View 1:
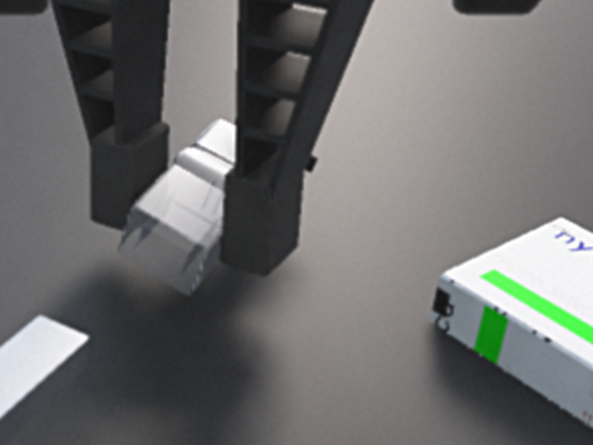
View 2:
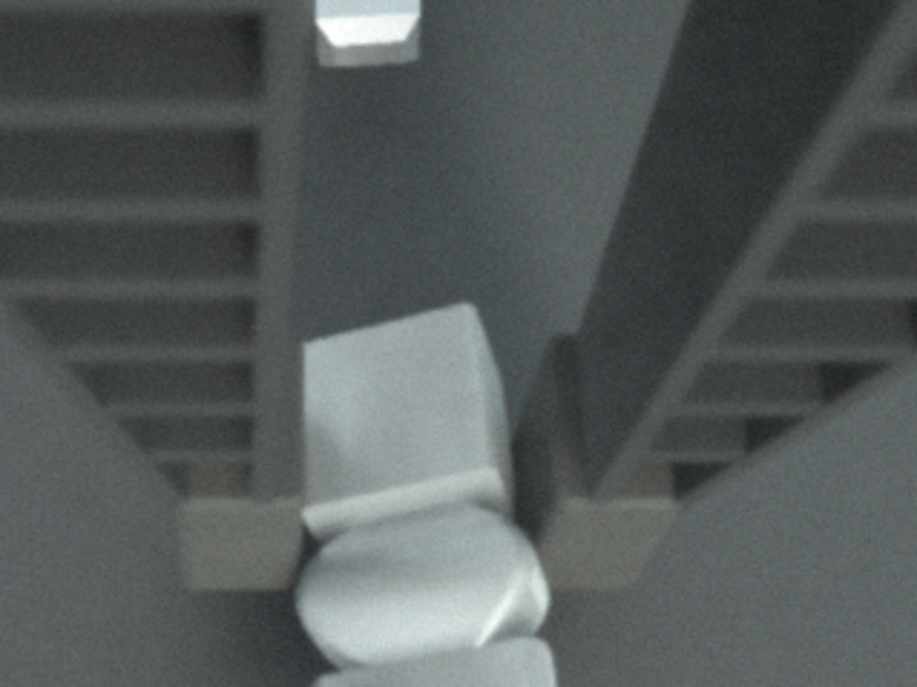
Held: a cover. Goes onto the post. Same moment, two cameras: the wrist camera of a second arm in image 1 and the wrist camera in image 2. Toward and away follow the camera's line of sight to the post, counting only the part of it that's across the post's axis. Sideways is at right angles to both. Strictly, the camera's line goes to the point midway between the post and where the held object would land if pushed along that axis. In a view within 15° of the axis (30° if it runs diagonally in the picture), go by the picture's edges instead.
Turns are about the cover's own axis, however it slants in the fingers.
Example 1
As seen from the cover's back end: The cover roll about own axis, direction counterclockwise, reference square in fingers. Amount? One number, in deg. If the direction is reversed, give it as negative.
19.2
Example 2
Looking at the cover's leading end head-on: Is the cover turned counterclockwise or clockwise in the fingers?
clockwise
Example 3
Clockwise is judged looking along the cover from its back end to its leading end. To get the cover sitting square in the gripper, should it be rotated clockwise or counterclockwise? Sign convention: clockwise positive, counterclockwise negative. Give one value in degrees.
19.2
